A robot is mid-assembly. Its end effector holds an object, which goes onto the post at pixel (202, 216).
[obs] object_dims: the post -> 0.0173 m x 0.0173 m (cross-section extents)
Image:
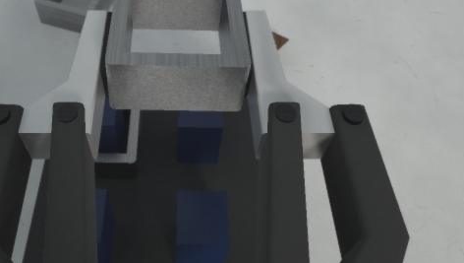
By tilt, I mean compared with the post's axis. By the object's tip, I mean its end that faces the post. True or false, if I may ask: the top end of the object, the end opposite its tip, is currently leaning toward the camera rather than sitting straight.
False
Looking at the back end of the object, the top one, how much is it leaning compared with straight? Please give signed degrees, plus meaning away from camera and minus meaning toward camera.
+6°
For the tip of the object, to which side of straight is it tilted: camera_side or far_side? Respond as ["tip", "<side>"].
["tip", "camera_side"]
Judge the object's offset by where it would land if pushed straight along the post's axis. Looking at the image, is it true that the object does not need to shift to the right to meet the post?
No
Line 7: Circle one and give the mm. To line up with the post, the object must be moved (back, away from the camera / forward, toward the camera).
Forward, toward the camera, 21.8 mm
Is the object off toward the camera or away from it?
away
